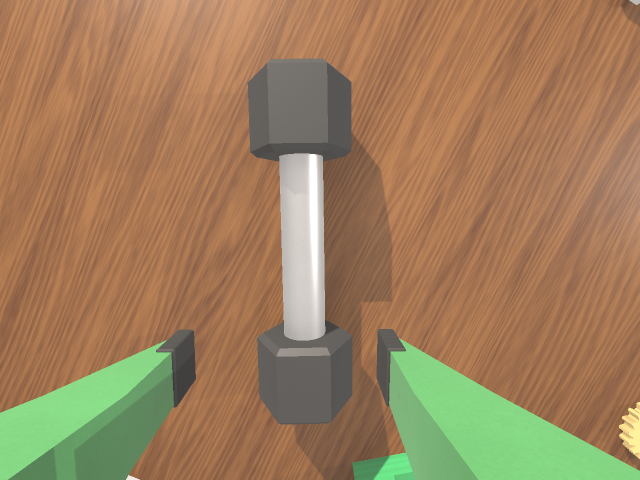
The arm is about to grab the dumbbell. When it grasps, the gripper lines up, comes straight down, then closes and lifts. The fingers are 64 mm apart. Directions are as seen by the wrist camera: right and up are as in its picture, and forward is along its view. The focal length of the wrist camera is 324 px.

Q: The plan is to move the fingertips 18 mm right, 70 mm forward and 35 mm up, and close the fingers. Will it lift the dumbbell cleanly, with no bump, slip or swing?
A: Yes.

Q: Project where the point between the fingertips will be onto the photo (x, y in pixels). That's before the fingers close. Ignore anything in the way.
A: [330, 249]
